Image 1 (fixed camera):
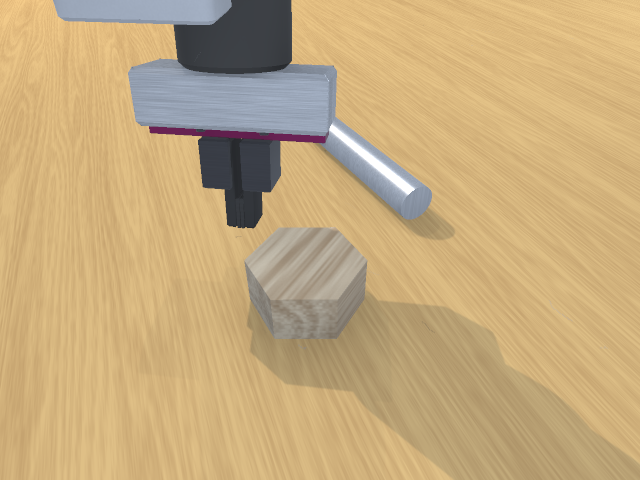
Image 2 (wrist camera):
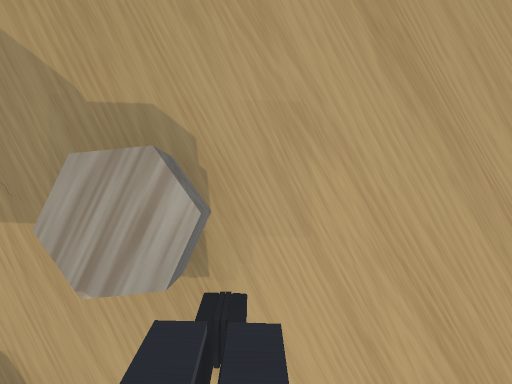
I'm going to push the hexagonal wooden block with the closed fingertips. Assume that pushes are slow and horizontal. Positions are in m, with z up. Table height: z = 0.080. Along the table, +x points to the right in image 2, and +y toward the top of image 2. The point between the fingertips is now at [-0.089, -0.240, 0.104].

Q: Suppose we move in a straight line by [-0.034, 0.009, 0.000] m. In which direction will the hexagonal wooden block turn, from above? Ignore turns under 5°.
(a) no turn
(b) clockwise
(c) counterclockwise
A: b
